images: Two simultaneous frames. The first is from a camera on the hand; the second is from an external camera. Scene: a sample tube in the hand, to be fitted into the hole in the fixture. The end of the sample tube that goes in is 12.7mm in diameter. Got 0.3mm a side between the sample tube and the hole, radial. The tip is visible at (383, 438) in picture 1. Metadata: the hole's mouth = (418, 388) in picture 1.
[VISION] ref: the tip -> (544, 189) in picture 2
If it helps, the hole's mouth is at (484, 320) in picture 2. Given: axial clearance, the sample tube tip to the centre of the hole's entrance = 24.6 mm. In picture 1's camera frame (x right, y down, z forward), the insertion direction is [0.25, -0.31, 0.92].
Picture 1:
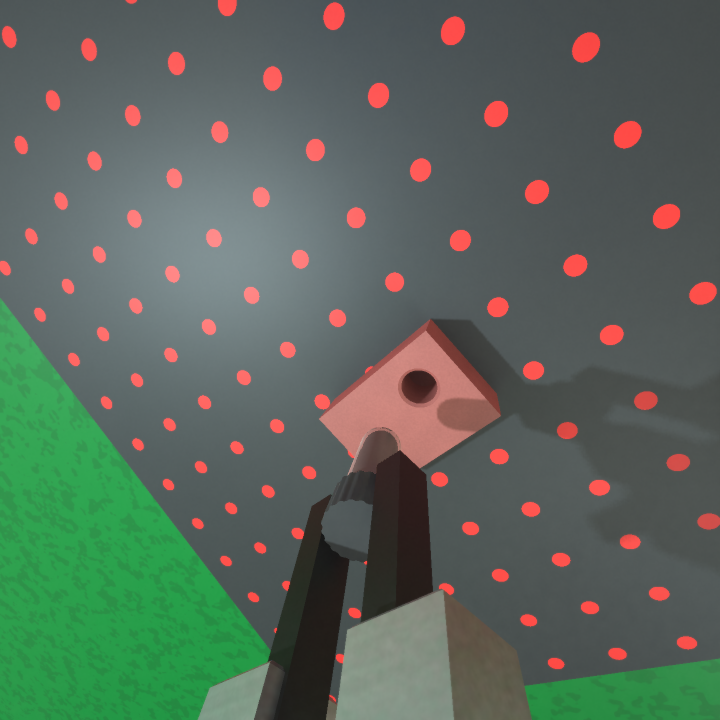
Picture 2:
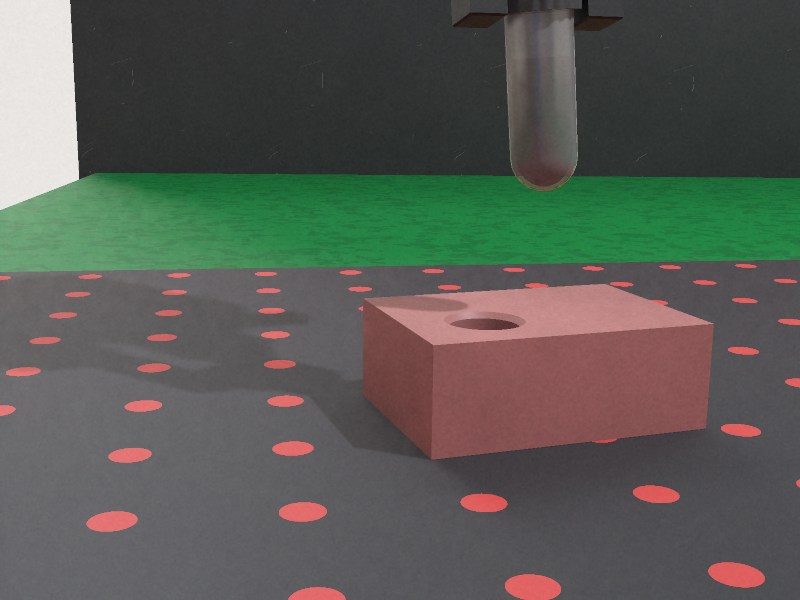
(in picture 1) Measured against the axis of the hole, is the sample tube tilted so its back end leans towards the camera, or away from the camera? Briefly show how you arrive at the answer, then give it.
If it were straight, the sample tube would be seen about 31° from end-on
It's seen about 28° from end-on
Its back end leans 31 - 28 = 3° towards the camera, so its tip points away from the camera
Final answer: Towards
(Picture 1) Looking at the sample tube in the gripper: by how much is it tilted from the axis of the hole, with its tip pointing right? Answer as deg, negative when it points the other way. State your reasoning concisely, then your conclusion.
Tip at (383, 438)
30 mm back along its center line: (367, 492)
If it were straight, that would be at (360, 496)
The difference has a component of 6.0 px right
At about 4.02 px/mm, that's 6.0 / 4.02 = 1.5 mm
Its back end leans asin(1.5 / 30) = 3° that way, so its tip points left
Final answer: -3
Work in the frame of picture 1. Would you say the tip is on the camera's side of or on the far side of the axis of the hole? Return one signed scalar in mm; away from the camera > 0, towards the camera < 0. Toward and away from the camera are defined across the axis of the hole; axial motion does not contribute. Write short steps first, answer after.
Picture 1: tip at (383, 438), hole at (418, 388)
Picture 2: tip at (544, 189), hole at (484, 320)
Let g be the gap along the axis, d the offset away from picture 1's camera, and s the offset to the right in picture 1
s ≈ -5.7 mm
In picture 1 it looks 18.8 mm out along the axis: 0.38 g + 0.92 d + 0.05 s = 18.8
In picture 2 it looks 25.2 mm out along the axis: 0.97 g + 0.18 d + 0.13 s = 25.2
Solving: g = 24.8 mm, d = 10.5 mm
Final answer: 10.5
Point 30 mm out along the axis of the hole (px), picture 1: (407, 425)
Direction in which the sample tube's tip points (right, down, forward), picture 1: [0.19, -0.27, 0.94]
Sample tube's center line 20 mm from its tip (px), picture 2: (541, 83)
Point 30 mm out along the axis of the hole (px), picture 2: (489, 162)
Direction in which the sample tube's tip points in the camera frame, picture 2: [0.07, 0.97, 0.22]
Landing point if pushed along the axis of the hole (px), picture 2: (539, 316)
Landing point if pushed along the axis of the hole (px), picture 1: (395, 407)
